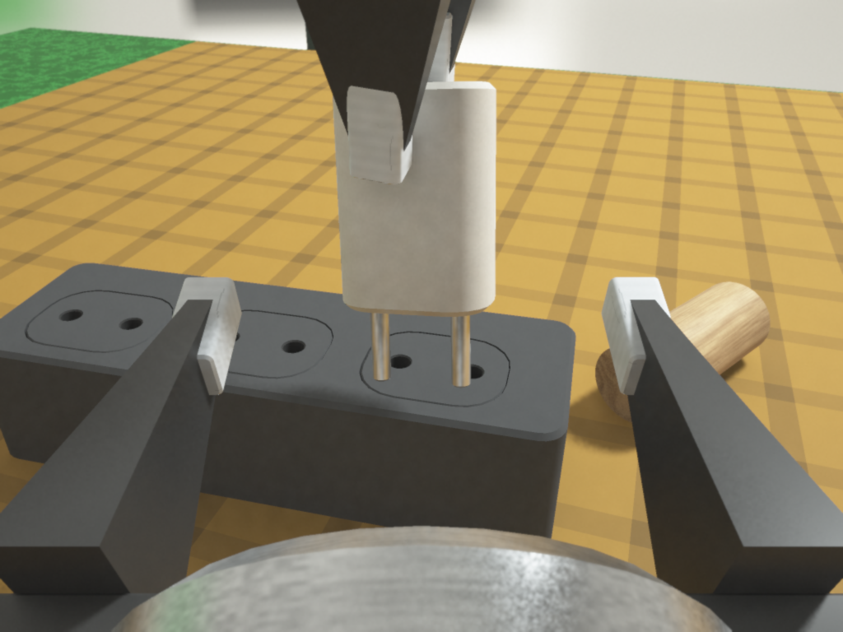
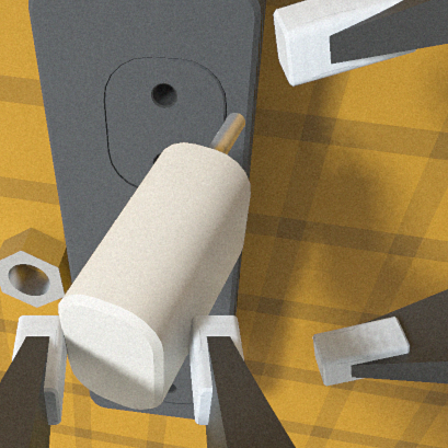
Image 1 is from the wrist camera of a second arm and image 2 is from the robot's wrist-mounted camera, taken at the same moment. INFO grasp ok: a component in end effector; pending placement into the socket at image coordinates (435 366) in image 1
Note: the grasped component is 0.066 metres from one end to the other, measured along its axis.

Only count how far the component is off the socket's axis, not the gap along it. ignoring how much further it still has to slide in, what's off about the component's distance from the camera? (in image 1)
it's too close
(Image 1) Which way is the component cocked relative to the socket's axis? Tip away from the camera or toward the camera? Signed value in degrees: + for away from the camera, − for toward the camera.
-16
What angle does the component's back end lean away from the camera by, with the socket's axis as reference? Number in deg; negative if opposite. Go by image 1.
16
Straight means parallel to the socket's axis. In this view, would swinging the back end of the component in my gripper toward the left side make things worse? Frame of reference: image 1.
Yes
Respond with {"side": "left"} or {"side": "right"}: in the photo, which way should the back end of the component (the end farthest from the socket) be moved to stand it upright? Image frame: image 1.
{"side": "right"}
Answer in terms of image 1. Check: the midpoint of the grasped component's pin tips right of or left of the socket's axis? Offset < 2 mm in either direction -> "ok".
Left
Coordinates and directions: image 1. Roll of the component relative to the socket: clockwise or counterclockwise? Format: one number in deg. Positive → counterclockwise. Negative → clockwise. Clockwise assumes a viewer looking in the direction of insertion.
-3
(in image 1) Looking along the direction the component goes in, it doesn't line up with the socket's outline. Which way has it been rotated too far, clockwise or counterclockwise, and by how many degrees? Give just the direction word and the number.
clockwise 3
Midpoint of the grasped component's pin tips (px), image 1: (420, 382)
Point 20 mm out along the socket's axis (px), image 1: (437, 299)
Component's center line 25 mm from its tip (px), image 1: (418, 276)
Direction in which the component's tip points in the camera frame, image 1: [0.02, 0.96, 0.26]
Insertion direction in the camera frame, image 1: [-0.01, 0.85, 0.52]
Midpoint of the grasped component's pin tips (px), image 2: (233, 153)
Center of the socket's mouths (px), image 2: (164, 131)
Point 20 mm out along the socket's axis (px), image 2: (151, 178)
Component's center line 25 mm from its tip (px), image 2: (192, 221)
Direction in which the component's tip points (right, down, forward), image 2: [0.44, -0.75, 0.49]
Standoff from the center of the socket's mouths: 0.0081 m
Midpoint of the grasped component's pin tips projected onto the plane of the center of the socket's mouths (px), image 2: (236, 134)
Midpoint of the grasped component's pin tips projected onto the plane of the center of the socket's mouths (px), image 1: (420, 409)
